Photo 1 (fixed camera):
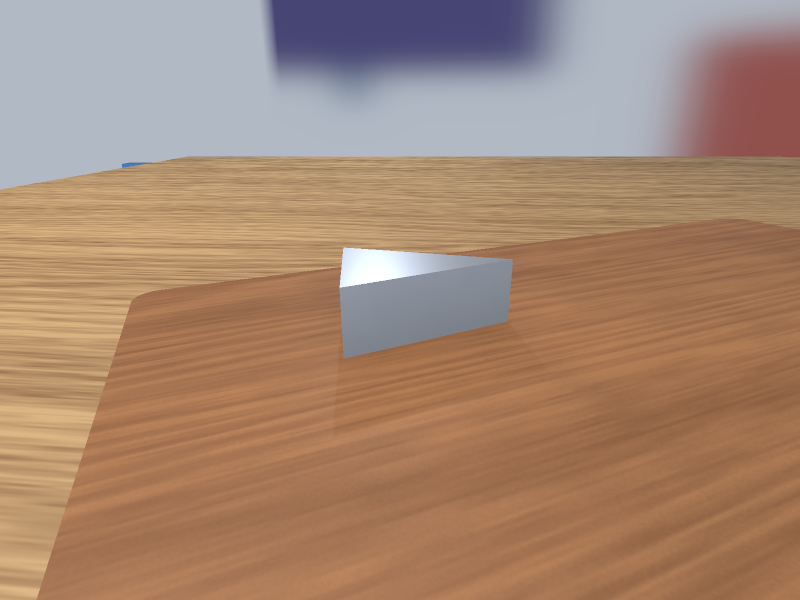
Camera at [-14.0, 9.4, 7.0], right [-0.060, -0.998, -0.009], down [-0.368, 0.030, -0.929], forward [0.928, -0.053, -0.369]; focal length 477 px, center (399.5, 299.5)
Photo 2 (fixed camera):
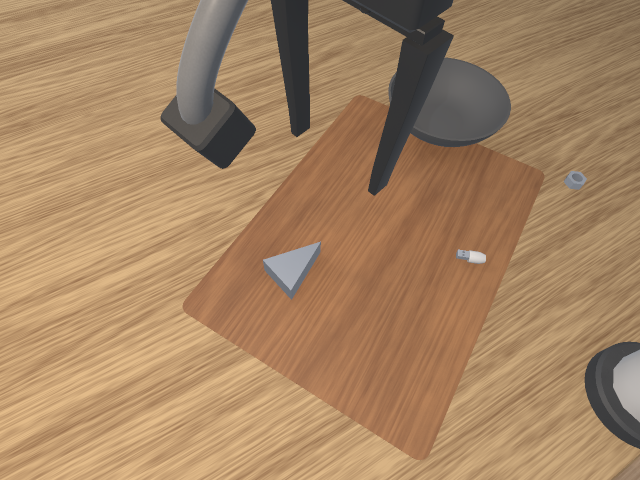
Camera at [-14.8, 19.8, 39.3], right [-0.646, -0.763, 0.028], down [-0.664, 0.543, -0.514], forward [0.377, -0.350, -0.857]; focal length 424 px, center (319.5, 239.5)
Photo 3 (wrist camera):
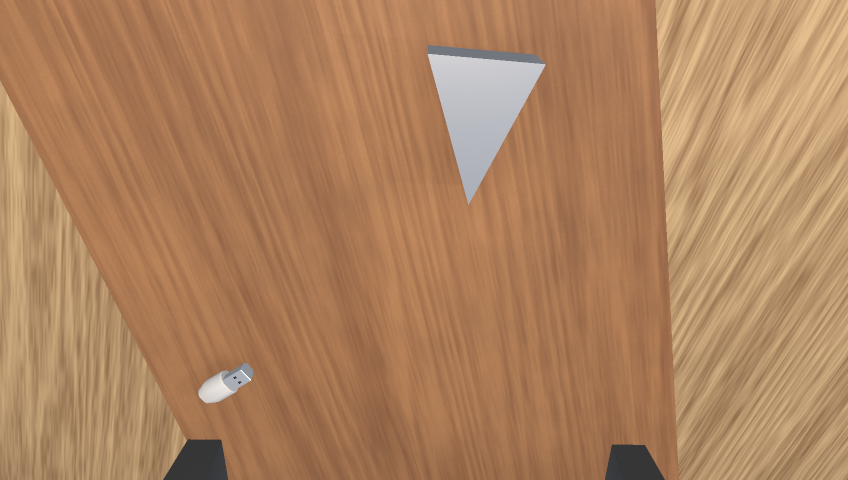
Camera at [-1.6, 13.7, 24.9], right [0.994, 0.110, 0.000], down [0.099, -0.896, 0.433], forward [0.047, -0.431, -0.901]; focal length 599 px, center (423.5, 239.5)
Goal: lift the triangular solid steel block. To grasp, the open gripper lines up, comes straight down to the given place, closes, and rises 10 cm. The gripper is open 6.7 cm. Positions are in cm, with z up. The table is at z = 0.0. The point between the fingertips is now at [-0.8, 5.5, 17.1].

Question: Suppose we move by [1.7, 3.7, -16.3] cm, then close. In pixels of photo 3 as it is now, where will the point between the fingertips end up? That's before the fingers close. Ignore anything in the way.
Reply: [472, 85]

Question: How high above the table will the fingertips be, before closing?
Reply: 0.8 cm

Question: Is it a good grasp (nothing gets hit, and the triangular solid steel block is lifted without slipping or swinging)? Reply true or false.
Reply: true

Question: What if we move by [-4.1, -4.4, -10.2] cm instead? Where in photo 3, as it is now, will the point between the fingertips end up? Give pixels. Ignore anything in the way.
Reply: [293, 330]

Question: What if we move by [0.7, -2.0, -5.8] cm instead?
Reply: [435, 363]
